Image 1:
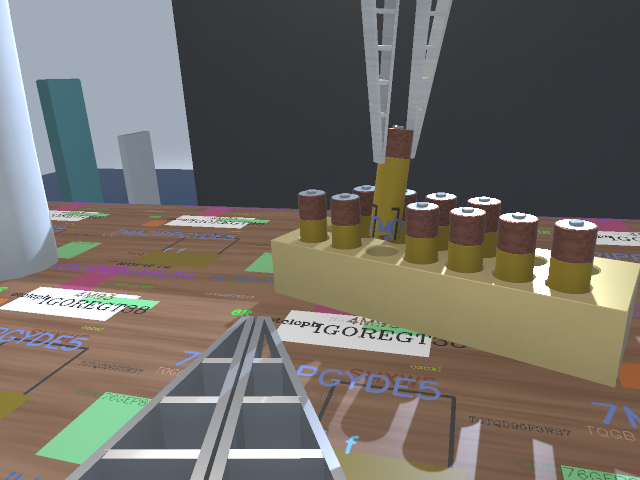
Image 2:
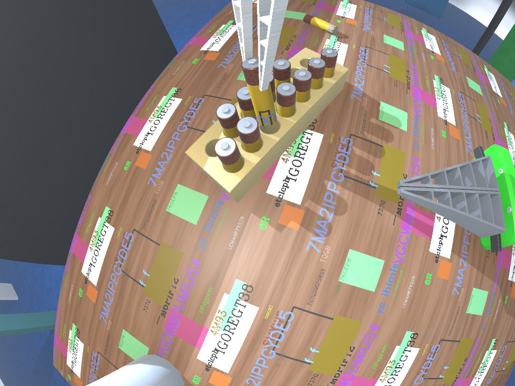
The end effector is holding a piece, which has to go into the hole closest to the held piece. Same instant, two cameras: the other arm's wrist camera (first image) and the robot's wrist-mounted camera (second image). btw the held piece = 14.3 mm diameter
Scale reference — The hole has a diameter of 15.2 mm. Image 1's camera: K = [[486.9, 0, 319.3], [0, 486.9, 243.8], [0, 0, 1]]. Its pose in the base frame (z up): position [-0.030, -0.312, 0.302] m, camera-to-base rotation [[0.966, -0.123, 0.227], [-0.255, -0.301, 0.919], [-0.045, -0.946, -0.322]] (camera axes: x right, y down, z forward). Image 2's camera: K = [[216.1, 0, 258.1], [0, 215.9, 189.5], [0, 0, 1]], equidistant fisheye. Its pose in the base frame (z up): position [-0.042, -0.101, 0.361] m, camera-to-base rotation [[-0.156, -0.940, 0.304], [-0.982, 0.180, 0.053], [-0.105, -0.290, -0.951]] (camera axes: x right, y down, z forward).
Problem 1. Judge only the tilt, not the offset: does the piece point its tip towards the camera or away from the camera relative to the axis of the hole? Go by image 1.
Towards
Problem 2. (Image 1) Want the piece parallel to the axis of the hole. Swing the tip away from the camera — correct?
Yes
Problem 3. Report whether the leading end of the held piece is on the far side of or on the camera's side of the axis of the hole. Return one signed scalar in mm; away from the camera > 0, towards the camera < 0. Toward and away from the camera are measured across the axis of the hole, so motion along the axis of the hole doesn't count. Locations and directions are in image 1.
1.9
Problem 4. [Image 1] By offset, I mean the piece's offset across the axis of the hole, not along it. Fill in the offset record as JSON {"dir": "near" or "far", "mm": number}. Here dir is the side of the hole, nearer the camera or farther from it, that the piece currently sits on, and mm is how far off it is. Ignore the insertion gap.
{"dir": "far", "mm": 1.9}
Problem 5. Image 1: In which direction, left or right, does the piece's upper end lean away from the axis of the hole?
Right
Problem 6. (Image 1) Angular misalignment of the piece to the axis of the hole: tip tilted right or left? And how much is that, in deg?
7.2° left
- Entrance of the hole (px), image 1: [382, 250]
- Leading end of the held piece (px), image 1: [384, 237]
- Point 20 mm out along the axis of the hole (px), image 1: [381, 209]
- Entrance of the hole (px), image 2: [269, 125]
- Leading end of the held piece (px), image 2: [267, 119]
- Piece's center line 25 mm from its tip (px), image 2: [261, 93]
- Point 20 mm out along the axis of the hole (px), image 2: [268, 109]
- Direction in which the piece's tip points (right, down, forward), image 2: [0.19, 0.42, 0.88]
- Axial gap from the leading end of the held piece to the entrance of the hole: 5.9 mm
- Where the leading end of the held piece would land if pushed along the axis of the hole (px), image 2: [267, 123]
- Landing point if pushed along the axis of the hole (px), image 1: [384, 249]
